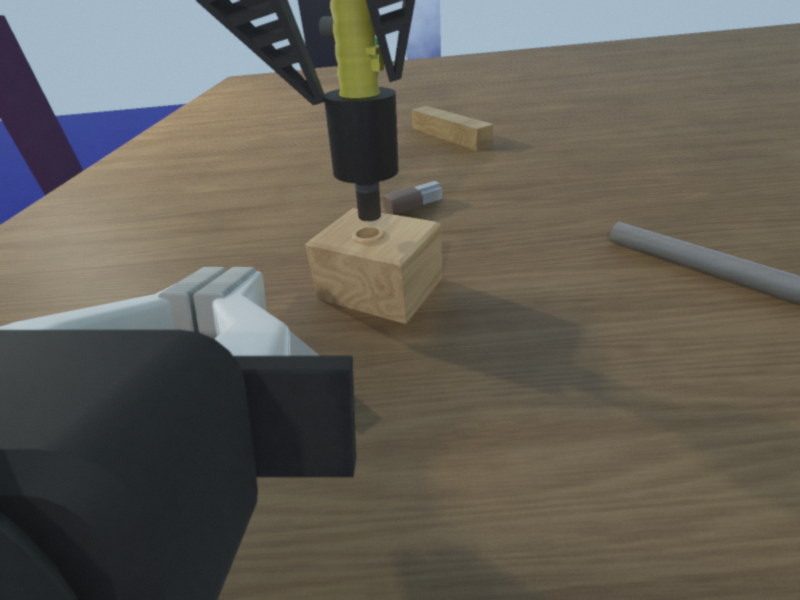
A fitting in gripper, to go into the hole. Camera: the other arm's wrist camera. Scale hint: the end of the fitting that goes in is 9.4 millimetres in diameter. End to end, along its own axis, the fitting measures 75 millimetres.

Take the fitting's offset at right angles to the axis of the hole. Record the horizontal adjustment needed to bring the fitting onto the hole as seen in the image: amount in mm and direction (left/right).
1.6 mm left
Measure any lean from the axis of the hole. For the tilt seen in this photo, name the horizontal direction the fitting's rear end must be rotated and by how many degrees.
Left, 3°
